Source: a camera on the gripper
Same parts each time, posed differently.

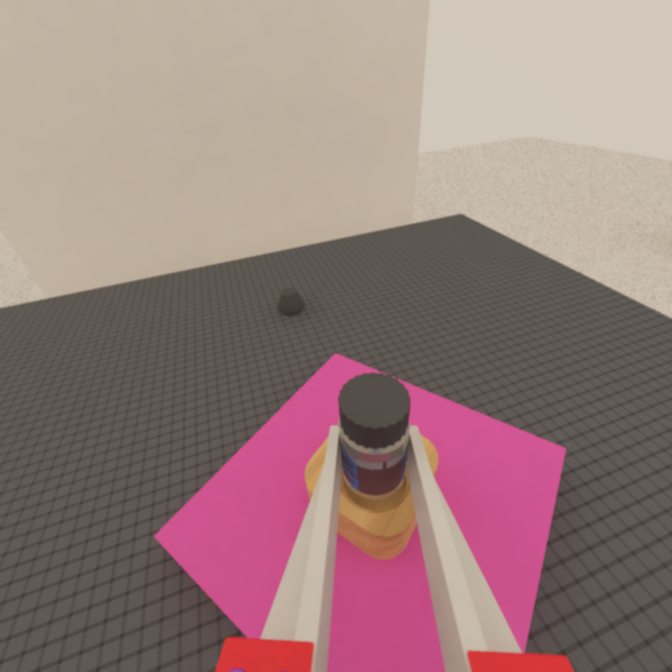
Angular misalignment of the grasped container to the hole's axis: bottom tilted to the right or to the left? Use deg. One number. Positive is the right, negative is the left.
-0.2
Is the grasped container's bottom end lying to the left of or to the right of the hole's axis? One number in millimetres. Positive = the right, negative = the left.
-0.3

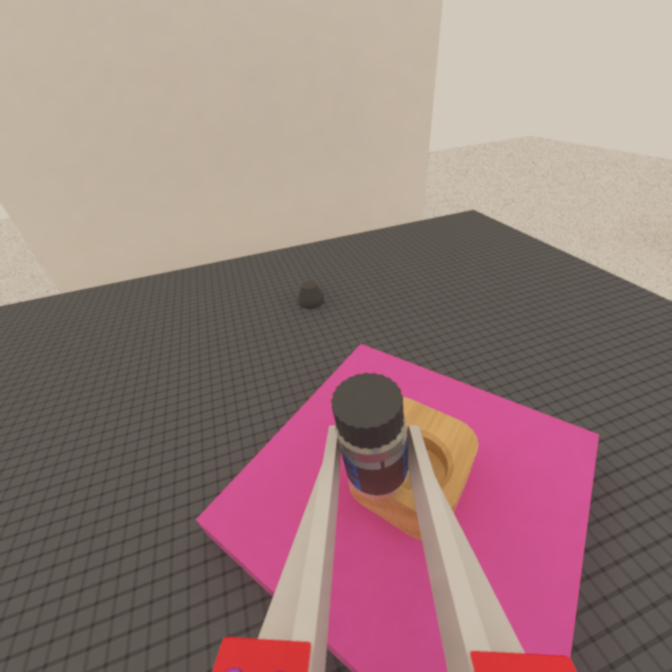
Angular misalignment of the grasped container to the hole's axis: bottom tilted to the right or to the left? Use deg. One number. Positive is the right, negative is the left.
5.0
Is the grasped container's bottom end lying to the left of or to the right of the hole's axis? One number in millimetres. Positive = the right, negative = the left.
-16.4
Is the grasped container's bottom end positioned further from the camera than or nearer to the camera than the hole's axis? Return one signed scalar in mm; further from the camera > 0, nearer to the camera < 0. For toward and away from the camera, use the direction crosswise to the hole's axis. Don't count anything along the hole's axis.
-9.8

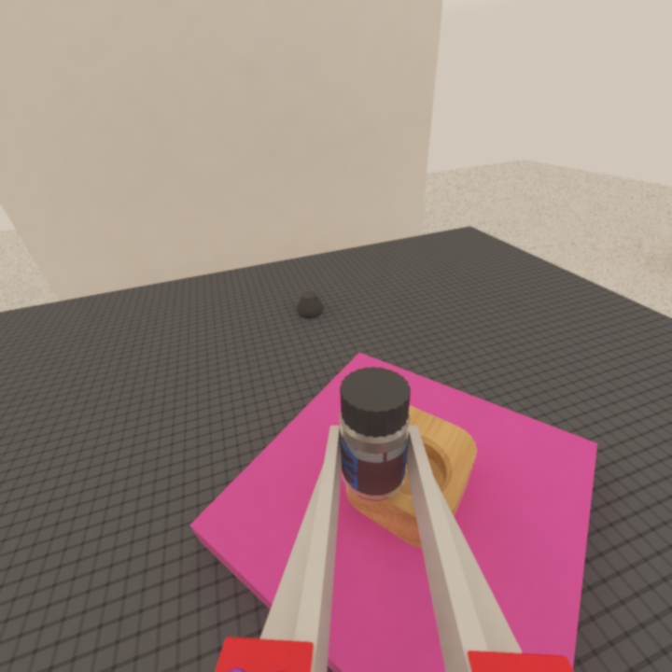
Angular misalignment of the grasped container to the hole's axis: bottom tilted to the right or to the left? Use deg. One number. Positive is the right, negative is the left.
0.5
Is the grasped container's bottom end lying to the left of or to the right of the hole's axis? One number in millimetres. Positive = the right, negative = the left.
-17.5
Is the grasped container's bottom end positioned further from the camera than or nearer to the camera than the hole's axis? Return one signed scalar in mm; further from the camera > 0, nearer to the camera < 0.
-10.4

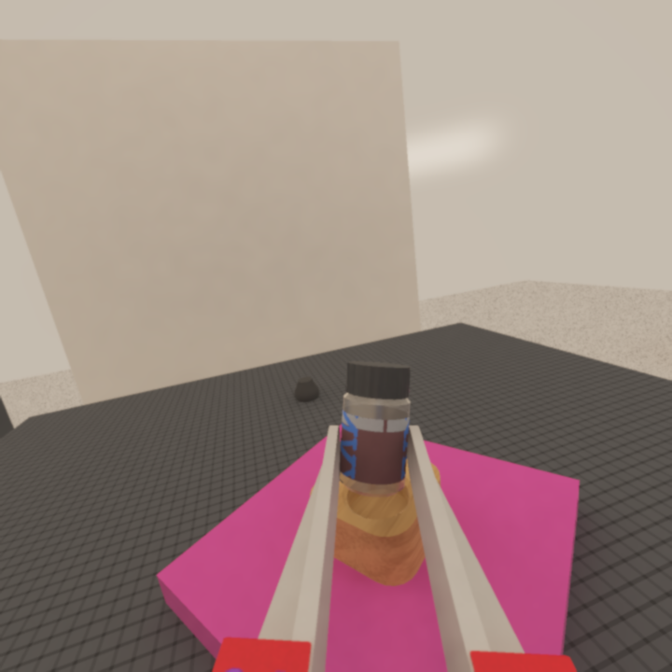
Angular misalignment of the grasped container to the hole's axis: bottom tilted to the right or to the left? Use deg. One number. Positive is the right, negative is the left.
-10.9
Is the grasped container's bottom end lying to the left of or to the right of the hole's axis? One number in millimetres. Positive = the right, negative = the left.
-2.2
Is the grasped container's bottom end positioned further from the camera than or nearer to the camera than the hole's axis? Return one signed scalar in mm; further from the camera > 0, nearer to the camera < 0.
-14.1

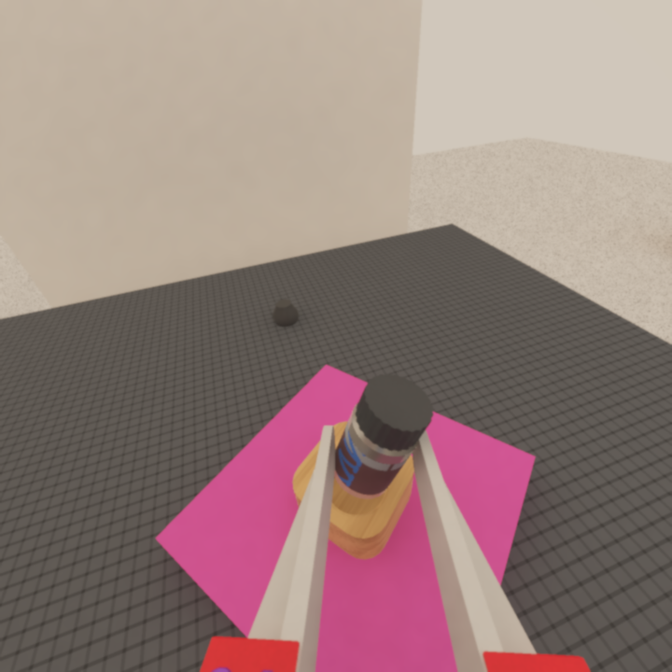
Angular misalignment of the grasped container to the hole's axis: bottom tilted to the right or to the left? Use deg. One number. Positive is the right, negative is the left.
-17.6
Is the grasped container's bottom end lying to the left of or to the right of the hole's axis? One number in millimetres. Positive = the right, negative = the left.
2.5
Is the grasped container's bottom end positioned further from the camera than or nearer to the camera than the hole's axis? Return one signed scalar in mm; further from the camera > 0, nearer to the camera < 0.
-5.5

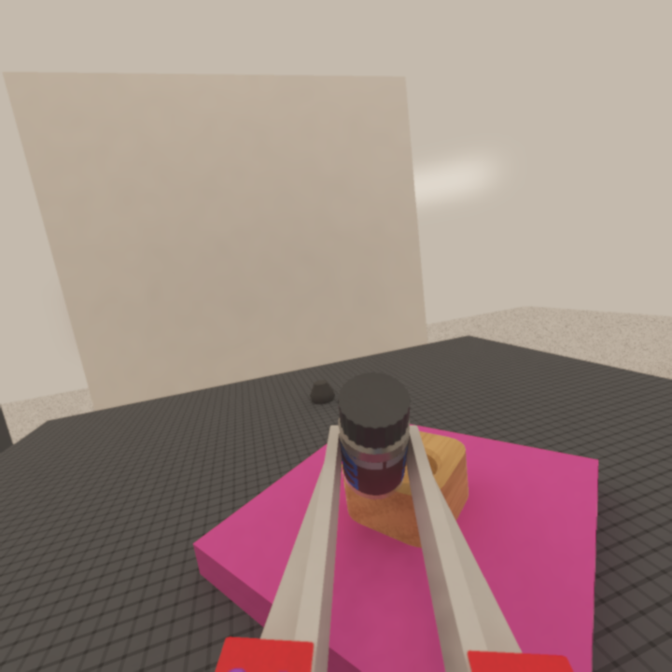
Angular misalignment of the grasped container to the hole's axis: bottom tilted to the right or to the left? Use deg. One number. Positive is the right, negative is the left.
-5.3
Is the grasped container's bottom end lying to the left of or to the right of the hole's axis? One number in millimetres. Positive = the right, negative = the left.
-15.4
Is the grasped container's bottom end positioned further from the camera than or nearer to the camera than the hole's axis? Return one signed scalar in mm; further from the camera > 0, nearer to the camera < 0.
-14.6

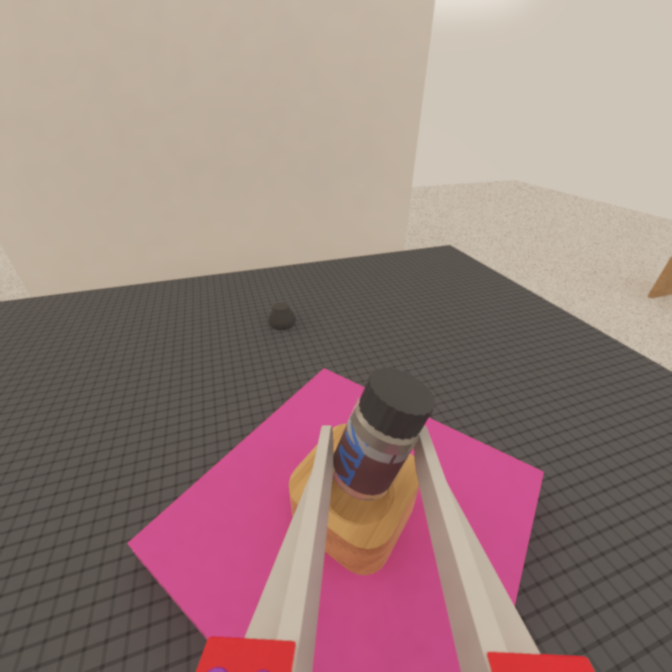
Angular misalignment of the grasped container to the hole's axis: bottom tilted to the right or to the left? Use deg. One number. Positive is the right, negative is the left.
-15.8
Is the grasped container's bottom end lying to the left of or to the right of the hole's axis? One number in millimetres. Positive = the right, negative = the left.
-0.2

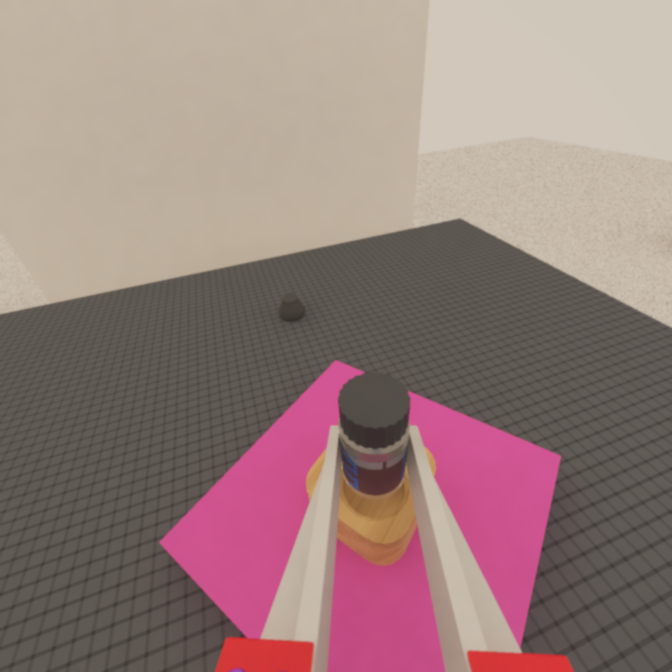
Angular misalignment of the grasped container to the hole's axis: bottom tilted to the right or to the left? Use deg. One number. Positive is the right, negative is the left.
0.0
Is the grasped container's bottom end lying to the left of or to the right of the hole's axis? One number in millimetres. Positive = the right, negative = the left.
0.0
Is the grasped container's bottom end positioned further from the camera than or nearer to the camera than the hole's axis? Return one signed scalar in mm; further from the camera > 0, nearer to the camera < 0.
0.0
